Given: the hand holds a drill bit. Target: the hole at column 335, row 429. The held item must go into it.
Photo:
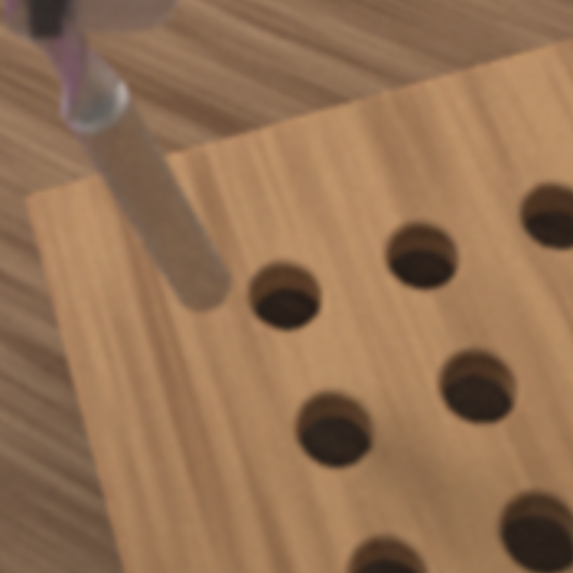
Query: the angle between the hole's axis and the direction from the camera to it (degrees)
21.7 degrees
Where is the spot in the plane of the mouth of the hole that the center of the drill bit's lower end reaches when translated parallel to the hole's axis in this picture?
(212, 341)
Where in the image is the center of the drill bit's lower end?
(204, 287)
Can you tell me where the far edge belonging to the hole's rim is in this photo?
(331, 392)
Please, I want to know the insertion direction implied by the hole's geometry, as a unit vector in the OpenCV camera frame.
[0.13, 0.62, 0.77]
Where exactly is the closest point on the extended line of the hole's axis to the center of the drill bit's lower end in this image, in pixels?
(333, 378)
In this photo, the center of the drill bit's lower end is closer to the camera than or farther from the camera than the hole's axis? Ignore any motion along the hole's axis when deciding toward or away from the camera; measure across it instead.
Farther
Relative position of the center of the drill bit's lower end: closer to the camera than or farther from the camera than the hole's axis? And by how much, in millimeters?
Farther, 6.7 mm
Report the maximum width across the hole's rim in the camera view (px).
78 px
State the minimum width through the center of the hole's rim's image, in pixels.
73 px
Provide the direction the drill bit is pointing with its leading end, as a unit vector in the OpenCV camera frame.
[0.32, 0.59, 0.74]
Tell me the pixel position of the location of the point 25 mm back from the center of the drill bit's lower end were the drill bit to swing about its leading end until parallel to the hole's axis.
(174, 81)
